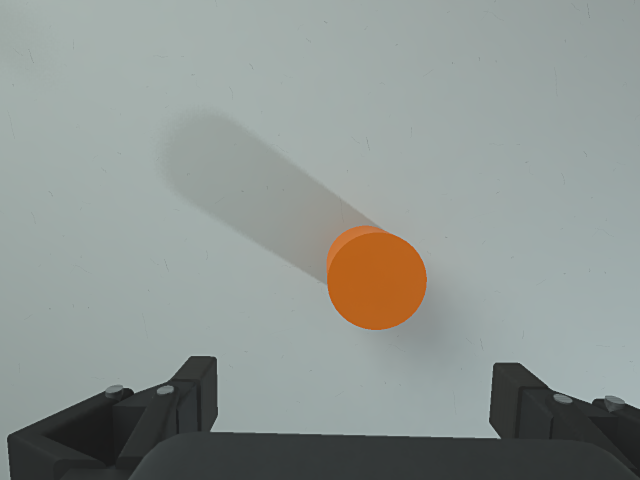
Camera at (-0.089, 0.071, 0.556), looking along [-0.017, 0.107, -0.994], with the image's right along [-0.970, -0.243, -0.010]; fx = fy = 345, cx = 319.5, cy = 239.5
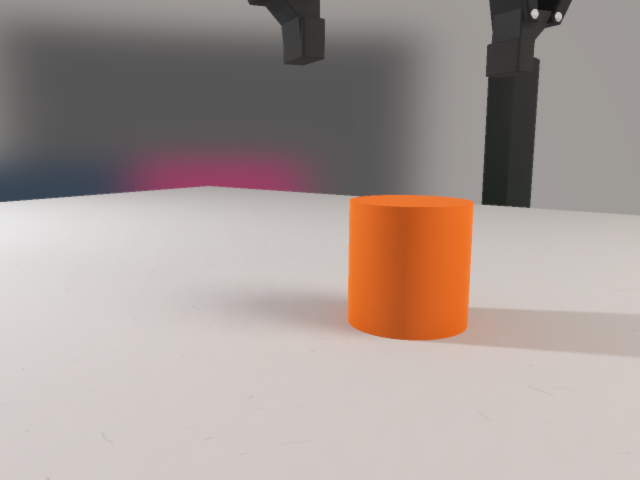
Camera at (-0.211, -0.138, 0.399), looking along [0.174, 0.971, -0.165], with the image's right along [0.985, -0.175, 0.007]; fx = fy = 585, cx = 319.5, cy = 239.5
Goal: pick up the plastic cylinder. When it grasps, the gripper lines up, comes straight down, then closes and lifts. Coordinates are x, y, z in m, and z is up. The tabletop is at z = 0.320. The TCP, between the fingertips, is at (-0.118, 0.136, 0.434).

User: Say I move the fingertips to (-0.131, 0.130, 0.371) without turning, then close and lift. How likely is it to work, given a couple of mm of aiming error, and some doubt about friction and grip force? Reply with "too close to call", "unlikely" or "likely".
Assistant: too close to call
